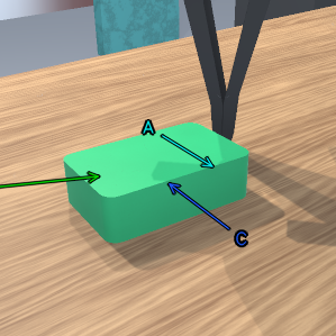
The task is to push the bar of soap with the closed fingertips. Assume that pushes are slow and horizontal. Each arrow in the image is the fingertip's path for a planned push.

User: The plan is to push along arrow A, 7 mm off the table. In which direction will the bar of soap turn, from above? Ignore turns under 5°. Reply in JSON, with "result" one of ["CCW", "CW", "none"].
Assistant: {"result": "CW"}

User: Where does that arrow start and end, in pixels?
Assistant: From (162, 135) to (212, 166)
